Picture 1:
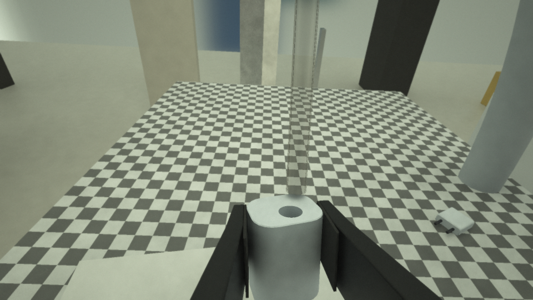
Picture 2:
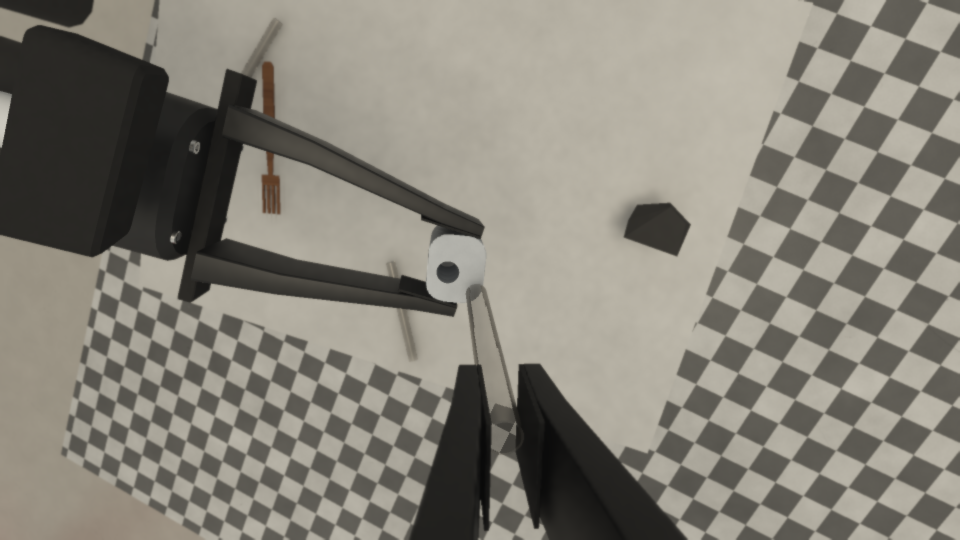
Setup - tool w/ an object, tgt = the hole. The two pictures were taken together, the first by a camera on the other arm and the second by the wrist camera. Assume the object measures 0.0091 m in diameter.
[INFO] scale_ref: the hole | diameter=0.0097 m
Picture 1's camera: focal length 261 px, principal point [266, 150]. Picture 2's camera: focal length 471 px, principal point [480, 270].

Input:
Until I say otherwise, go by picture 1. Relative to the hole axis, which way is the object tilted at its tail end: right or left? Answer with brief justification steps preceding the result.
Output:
Tip at [295, 191]
50 mm back along its center line: [302, 76]
If it were straight, that would be at [298, 76]
The difference has a component of 4.1 px right
At about 2.5 px/mm, that's 4.1 / 2.5 = 1.6 mm
Its tail end leans asin(1.6 / 50) = 2° that way, so its tip points left
So: right
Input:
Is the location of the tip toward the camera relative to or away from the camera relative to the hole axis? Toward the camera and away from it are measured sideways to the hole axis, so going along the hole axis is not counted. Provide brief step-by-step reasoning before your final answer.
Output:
Picture 1: tip at [295, 191], hole at [290, 211]
Picture 2: tip at [476, 293], hole at [447, 272]
Let g be the gap along the axis, d the offset away from picture 1's camera, and s the offset to the right in picture 1
s ≈ 2.1 mm
In picture 1 it looks 9.1 mm out along the axis: 0.88 g + 0.48 d - 0.01 s = 9.1
In picture 2 it looks 11.9 mm across the axis (right is positive): 0.87 d - 0.49 s = 11.9
Solving: g = 2.3 mm, d = 14.9 mm
So: away
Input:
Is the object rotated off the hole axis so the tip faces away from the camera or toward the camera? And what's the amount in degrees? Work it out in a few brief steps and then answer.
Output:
If it were straight, the object would be seen about 66° from end-on
It's seen about 67° from end-on
Its tail end leans 67 - 66 = 1° away from the camera, so its tip points toward the camera
So: toward, 1°
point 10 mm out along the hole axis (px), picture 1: [290, 188]
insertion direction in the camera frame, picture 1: [0.01, 0.96, 0.27]
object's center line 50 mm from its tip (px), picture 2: [486, 344]
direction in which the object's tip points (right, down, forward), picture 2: [-0.07, -0.28, 0.96]
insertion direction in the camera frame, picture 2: [-0.07, -0.24, 0.97]
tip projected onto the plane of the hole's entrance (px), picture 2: [476, 292]
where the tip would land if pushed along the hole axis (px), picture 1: [295, 195]
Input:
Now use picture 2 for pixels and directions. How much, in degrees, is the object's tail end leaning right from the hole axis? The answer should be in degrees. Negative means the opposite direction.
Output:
0
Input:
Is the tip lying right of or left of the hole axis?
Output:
right
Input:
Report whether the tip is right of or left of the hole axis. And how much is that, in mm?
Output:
right, 10.8 mm
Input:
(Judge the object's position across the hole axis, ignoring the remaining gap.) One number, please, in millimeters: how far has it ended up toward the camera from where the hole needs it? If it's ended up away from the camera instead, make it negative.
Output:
-10.4 mm
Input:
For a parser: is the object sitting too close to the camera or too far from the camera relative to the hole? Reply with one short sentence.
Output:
It is too far from the camera.
